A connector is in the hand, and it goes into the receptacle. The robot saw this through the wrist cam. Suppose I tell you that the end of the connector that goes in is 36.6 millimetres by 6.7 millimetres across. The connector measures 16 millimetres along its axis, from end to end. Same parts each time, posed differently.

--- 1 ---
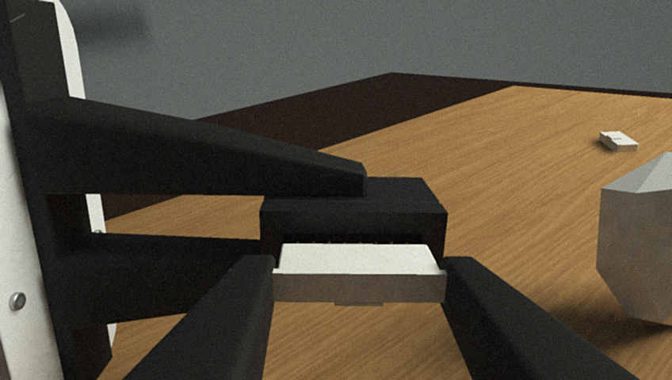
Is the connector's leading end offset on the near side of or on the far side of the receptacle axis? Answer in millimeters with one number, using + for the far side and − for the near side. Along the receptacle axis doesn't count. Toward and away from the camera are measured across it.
0.0
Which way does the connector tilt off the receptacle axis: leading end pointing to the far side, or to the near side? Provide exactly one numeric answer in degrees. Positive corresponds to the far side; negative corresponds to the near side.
0
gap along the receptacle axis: 5.9 mm

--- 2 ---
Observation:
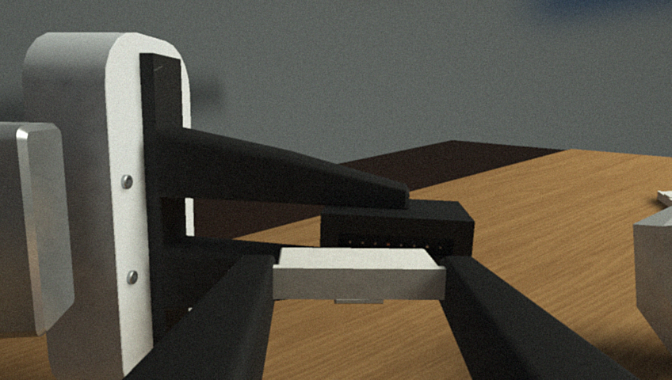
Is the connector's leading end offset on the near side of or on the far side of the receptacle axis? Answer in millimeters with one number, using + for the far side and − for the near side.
-5.5
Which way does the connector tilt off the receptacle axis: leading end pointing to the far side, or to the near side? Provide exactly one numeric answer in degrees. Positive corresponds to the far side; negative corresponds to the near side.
0
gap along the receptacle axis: 32.5 mm
